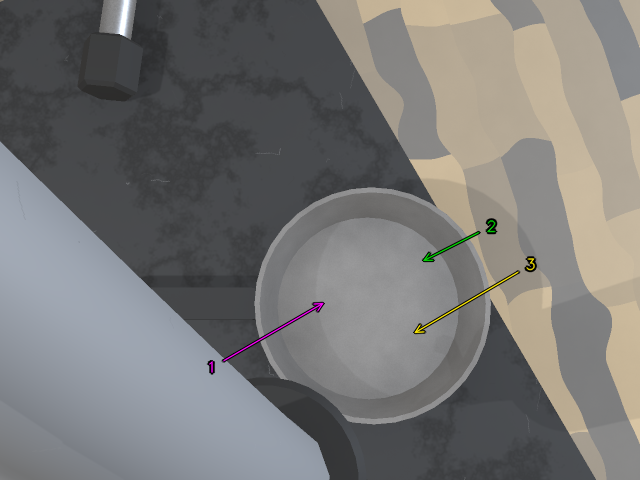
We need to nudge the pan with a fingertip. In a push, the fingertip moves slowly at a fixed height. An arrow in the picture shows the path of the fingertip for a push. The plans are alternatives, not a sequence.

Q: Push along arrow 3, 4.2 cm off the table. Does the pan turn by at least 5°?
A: Yes

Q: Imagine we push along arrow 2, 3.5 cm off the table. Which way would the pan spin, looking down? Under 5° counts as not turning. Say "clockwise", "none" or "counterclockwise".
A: none

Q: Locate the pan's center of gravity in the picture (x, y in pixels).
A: [358, 305]
